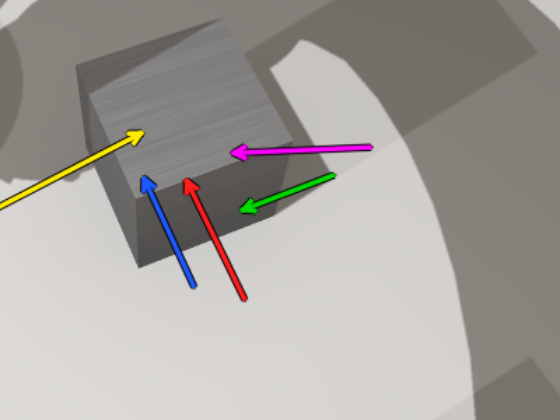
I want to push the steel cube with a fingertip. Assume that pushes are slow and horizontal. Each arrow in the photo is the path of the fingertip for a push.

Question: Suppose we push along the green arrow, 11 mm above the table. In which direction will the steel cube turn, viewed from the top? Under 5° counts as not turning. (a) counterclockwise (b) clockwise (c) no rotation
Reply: b
